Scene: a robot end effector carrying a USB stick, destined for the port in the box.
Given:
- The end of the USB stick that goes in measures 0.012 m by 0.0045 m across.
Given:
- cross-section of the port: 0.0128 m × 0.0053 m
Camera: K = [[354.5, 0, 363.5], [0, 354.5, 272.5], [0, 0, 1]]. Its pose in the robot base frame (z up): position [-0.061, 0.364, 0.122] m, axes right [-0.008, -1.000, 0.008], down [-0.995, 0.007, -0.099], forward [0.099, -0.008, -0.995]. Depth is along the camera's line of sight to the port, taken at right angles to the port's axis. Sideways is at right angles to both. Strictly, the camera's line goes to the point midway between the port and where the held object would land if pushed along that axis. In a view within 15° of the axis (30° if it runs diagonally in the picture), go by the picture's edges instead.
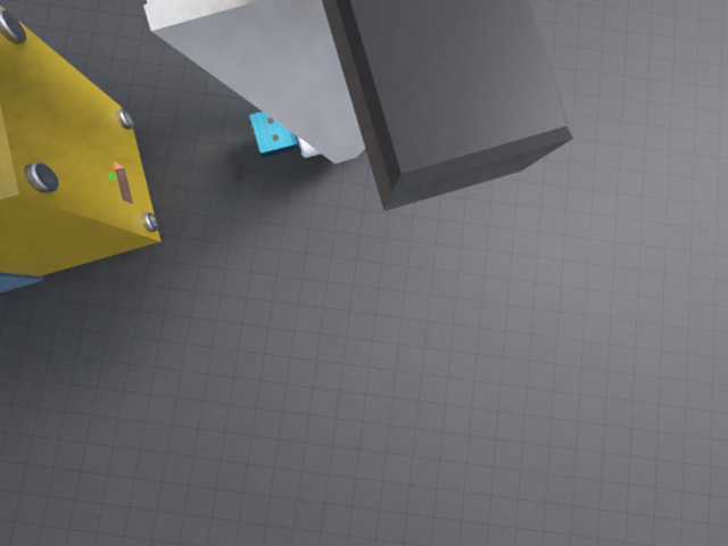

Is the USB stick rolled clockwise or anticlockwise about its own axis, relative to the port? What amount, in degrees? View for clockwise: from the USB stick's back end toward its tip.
anticlockwise, 5.3°
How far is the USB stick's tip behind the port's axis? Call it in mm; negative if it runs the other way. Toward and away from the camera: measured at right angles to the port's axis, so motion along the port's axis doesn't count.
-3.8
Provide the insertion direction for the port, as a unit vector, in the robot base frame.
[-0.28, 0.96, 0.00]
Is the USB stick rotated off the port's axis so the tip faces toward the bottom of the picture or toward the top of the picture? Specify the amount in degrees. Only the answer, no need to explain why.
up, 1.2°
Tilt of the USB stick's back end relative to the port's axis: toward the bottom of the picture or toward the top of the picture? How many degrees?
down, 1.2°
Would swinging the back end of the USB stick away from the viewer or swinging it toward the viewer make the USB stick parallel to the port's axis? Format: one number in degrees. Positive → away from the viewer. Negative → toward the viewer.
-2.9
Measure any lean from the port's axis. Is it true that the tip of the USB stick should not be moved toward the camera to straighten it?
Yes
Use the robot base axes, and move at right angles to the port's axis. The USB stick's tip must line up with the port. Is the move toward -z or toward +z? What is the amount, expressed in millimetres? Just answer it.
-z, 4.5 mm
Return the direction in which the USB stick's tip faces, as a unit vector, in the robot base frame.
[-0.28, 0.96, 0.06]
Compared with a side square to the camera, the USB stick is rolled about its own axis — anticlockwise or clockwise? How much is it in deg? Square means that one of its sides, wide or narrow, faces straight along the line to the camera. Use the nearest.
clockwise, 24.2°
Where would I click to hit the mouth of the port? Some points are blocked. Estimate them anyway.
[123, 183]
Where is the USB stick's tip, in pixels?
[255, 137]
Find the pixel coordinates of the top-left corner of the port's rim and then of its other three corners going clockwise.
[113, 160], [124, 167], [133, 205], [122, 200]
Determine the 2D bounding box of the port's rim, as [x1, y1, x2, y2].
[113, 160, 133, 205]
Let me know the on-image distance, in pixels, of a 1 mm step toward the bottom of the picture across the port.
3.6
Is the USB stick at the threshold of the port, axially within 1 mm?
no
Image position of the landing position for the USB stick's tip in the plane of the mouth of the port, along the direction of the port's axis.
[113, 176]
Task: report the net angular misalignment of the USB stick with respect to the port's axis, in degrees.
3.2°
